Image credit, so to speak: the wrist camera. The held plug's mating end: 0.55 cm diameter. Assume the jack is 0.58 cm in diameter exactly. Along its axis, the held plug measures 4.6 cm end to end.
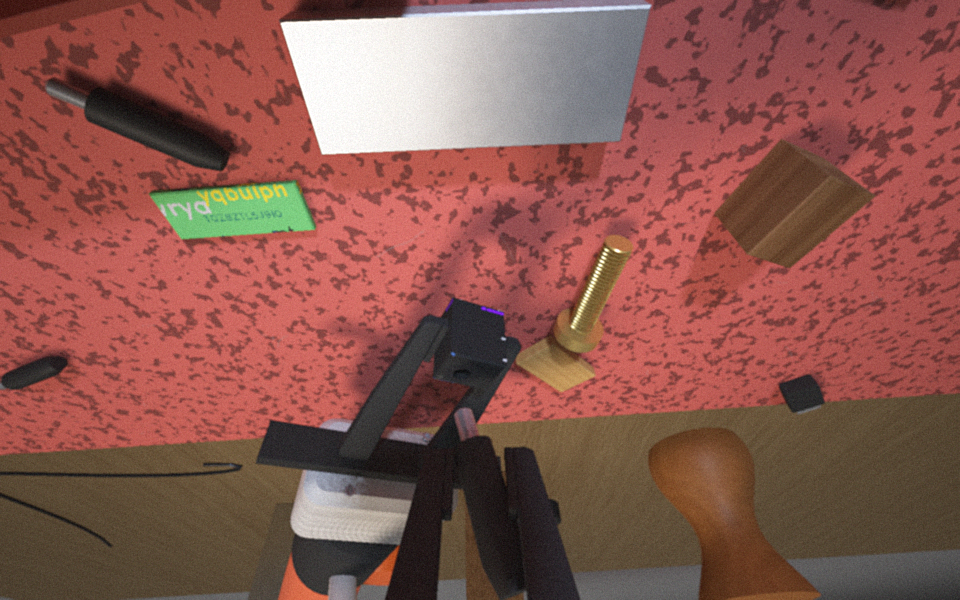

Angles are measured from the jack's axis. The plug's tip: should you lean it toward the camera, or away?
toward

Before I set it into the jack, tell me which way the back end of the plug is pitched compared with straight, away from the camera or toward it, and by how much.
Toward the camera by 2°

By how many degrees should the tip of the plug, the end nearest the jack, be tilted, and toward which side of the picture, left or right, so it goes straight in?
15° to the right

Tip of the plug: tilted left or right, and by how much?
Left by 15°

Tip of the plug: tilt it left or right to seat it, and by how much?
Right by 15°

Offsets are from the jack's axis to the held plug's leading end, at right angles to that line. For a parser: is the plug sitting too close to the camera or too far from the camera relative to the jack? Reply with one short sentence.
It is too far from the camera.

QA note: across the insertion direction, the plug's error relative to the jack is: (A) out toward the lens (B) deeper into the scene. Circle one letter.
B

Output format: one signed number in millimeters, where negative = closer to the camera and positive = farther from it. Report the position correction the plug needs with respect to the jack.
-2
